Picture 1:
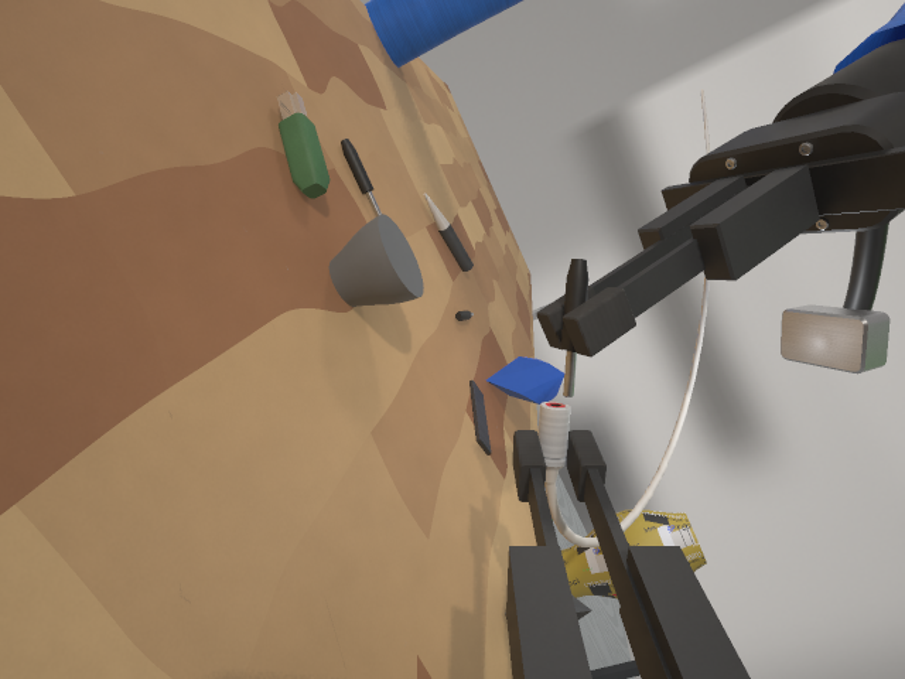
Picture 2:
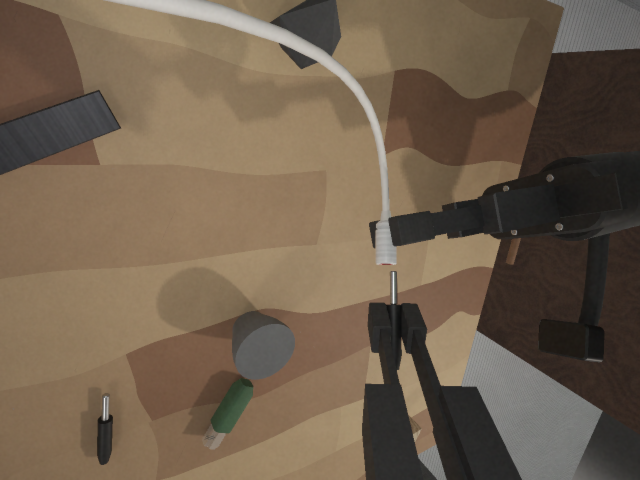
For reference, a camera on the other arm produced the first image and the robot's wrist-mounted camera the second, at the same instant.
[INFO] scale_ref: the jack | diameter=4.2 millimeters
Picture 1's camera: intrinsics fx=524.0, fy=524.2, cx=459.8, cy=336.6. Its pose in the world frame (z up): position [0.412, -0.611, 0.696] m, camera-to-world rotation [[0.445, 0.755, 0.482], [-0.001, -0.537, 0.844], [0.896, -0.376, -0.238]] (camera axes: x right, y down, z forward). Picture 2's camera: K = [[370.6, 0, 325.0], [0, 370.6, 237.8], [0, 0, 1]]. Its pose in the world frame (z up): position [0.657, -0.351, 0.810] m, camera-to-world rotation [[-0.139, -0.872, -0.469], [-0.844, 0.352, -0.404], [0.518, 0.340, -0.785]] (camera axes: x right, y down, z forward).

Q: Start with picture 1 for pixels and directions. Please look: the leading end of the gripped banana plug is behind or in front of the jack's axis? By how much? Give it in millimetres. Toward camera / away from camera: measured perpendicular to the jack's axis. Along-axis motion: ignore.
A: 1.1 mm in front
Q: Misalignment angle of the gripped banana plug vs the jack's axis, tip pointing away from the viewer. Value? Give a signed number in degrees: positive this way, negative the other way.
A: 0
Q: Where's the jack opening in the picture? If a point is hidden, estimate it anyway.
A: (555, 405)
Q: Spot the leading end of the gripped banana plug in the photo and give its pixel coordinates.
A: (568, 396)
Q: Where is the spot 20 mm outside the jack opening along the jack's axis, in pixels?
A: (559, 353)
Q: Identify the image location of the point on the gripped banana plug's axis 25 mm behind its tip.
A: (573, 330)
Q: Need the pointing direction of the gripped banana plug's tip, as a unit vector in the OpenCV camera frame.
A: [-0.05, 0.99, 0.12]
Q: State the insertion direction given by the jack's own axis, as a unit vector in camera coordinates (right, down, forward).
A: [-0.05, 0.99, 0.12]
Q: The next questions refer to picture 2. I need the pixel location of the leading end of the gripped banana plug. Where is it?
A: (393, 271)
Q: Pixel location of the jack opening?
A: (386, 264)
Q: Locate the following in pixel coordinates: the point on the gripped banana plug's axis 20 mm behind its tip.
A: (393, 308)
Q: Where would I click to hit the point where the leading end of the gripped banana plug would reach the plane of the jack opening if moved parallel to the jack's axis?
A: (393, 263)
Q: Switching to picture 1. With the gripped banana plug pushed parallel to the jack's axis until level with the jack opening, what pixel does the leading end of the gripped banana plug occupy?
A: (567, 407)
